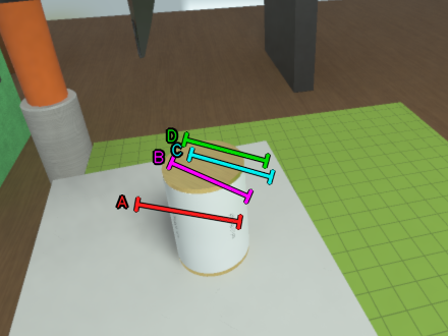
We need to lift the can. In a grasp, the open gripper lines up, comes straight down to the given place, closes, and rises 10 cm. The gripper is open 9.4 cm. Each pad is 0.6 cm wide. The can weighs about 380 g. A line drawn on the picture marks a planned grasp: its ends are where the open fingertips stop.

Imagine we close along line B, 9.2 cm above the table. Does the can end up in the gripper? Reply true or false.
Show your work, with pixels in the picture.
Open fingertips: (171, 162) and (248, 196)
Way in: clear.
The fingers overlap it by 1.8 cm from their tips.
Width at the pads: 7.3 cm
Once gripped, the pads press on it head-on.
Weight: about 380 g
Center of mass: (209, 207), 0.1 cm horizontally from the middle of where it's gripped
The pads can hold that.
Answer: true
